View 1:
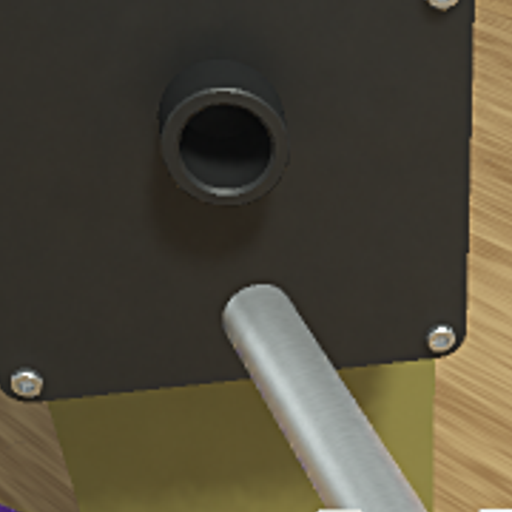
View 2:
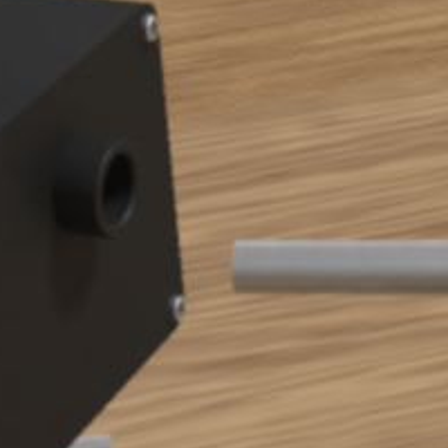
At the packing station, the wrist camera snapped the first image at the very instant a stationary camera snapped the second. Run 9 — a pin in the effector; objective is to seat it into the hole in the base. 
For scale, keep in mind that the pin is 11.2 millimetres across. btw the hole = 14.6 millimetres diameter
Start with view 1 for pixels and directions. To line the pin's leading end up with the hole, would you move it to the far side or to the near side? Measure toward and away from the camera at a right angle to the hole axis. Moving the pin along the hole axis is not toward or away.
near side
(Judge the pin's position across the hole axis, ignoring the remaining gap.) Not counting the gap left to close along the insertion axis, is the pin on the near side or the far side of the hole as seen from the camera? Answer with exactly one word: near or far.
far
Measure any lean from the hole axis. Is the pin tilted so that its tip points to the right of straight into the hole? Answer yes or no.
no
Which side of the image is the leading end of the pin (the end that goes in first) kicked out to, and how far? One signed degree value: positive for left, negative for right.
14°
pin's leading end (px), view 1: [257, 315]
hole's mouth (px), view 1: [226, 150]
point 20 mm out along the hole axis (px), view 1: [235, 217]
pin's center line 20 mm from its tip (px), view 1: [302, 389]
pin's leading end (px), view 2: [236, 266]
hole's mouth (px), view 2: [119, 189]
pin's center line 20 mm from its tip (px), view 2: [333, 267]
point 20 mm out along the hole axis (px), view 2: [208, 201]
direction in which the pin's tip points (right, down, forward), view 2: [-0.99, 0.00, 0.13]
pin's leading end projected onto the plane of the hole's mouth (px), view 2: [129, 251]
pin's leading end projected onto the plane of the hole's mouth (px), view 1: [245, 231]
